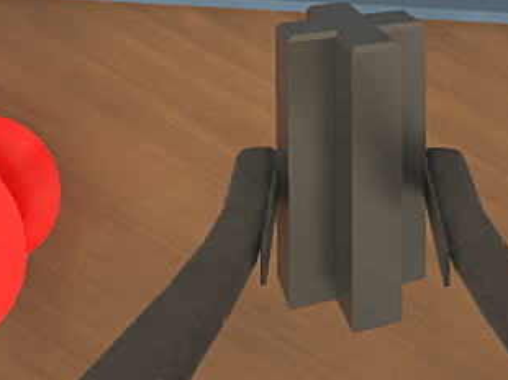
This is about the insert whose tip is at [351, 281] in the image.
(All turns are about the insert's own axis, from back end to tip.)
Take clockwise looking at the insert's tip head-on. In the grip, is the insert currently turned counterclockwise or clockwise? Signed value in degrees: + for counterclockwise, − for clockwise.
-19
